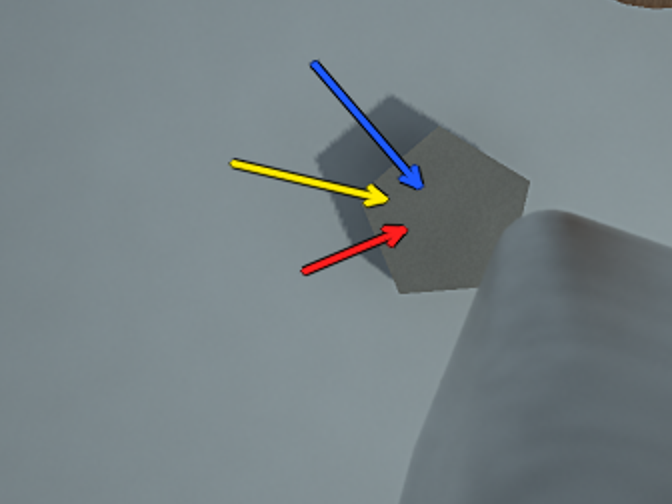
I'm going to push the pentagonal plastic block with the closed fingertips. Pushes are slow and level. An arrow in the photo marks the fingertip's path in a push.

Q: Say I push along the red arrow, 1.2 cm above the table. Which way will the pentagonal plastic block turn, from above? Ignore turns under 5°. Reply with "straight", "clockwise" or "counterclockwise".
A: straight

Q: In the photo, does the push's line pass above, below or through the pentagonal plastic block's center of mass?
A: Through it

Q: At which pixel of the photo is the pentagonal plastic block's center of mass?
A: [443, 214]

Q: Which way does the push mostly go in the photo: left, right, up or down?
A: right

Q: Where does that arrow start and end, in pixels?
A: From [304, 271] to [402, 230]
